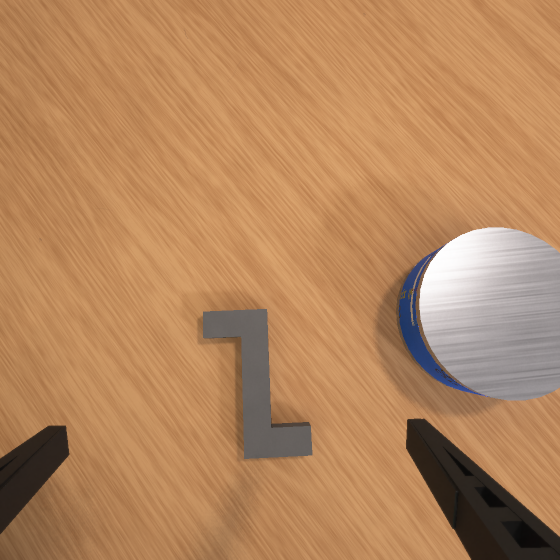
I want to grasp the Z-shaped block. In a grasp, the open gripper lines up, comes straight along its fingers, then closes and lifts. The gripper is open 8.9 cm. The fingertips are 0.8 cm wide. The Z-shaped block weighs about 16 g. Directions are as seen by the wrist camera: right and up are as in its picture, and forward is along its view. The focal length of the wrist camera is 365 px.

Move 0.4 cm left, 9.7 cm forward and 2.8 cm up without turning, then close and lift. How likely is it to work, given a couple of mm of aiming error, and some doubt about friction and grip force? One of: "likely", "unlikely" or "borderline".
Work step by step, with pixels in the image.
Open fingertips: (167, 305) and (336, 303)
Their height above the table: 2.0 cm
Way in: clear.
Between the pads: nothing. They close 2.4 cm to the side of it.
Answer: unlikely
